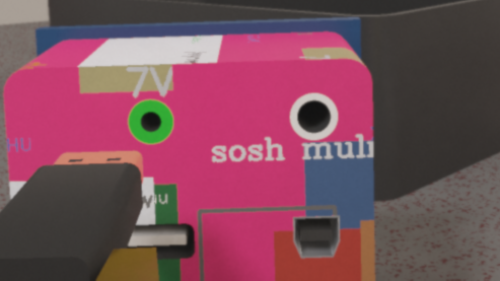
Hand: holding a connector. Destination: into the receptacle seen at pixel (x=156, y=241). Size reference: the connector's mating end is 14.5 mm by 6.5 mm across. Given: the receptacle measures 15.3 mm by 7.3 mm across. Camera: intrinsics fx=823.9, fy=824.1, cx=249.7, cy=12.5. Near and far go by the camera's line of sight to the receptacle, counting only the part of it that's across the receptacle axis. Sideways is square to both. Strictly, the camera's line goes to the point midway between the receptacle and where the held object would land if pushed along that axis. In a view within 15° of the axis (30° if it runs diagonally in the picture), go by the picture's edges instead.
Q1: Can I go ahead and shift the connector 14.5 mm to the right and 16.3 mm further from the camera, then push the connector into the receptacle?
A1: Yes. It's already straight, so go ahead.
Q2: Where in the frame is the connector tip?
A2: (101, 169)
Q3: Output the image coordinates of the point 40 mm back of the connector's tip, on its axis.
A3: (42, 266)
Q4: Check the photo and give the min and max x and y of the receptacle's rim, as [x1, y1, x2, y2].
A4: [117, 223, 195, 260]
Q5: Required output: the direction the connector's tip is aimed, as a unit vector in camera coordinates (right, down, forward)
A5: [0.01, -0.11, 0.99]
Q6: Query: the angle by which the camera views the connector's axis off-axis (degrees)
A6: 20 degrees
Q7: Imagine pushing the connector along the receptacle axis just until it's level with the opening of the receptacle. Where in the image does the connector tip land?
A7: (118, 141)
